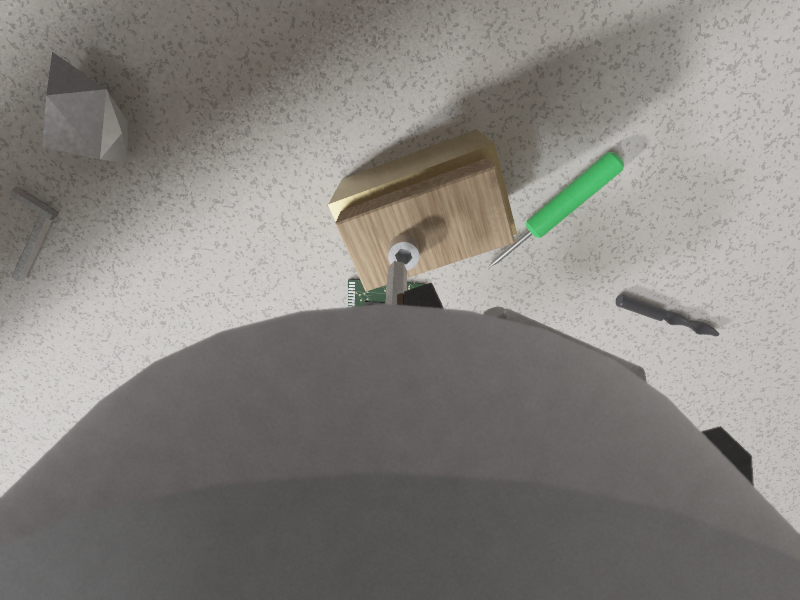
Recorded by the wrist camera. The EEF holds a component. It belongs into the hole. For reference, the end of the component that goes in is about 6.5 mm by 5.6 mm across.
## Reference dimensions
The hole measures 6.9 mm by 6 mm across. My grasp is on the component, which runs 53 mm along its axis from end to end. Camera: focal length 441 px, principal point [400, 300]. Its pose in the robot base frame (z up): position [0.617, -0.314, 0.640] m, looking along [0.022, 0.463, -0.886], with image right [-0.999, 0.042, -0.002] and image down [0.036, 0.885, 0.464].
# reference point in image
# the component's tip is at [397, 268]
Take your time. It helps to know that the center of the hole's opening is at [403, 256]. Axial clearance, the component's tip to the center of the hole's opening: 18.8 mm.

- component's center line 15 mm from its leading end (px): [396, 292]
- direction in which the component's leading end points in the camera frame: [0.01, -0.57, 0.82]
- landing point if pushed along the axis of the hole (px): [397, 248]
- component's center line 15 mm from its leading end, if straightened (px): [397, 287]
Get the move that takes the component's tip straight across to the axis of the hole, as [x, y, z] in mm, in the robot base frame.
[-2.1, 3.5, 0.0]
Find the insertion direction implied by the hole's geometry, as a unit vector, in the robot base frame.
[0.00, 0.00, -1.00]
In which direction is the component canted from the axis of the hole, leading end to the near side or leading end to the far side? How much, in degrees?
near side, 7°
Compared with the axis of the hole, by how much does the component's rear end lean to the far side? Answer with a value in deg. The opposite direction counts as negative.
7
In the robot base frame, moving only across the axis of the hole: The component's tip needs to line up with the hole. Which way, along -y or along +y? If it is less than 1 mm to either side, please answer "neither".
+y
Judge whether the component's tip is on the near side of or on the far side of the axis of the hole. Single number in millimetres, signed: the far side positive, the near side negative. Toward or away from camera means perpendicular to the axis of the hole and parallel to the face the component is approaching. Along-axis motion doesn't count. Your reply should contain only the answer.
-3
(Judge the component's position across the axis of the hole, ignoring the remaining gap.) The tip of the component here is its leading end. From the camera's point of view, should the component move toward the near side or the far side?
Toward the far side.
